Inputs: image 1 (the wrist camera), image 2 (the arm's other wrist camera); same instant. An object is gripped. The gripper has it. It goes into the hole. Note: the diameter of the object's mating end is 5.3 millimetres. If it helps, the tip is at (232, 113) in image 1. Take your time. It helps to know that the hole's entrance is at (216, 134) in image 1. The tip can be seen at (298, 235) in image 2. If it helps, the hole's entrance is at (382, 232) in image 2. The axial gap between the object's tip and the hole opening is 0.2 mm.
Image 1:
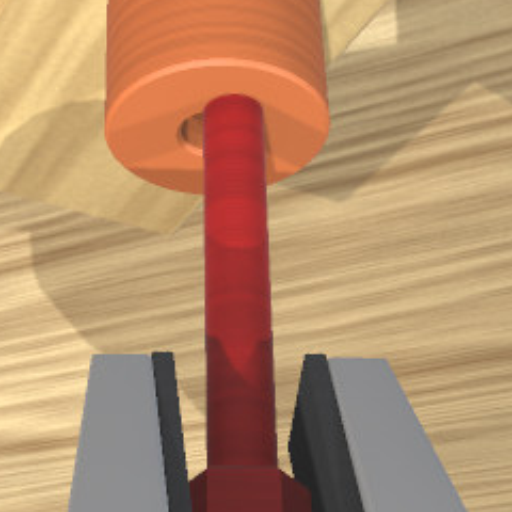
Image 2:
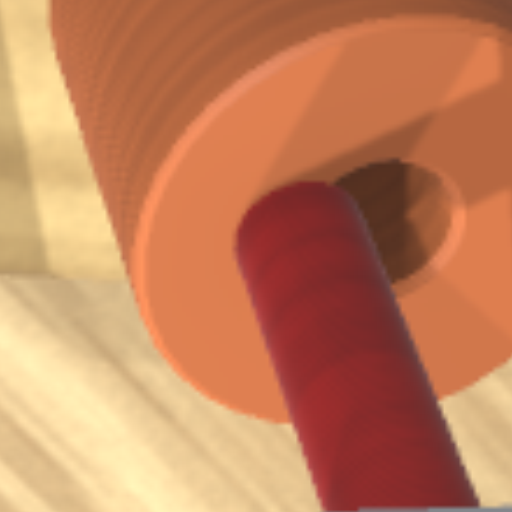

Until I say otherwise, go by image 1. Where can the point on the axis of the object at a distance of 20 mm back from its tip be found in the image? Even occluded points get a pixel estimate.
(238, 309)
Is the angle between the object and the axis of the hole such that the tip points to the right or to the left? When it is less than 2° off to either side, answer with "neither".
neither
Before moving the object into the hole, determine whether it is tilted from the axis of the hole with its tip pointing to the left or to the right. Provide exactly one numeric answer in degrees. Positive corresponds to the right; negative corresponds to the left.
0.6
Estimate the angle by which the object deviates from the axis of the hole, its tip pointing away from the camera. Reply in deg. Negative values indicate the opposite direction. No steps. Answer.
1.1
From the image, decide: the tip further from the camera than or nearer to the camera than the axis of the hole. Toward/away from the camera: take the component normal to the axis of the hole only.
Nearer
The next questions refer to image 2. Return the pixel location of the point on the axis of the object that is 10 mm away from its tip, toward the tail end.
(358, 394)
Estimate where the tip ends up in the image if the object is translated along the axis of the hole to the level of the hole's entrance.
(297, 232)
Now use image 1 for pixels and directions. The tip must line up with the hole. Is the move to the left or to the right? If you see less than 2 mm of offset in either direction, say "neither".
neither
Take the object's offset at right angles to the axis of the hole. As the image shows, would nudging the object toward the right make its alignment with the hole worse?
Yes
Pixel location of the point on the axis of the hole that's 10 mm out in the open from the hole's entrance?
(219, 227)
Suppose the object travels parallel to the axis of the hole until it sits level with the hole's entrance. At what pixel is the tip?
(232, 111)
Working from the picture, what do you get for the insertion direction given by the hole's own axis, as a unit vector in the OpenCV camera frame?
[0.05, -0.84, 0.54]
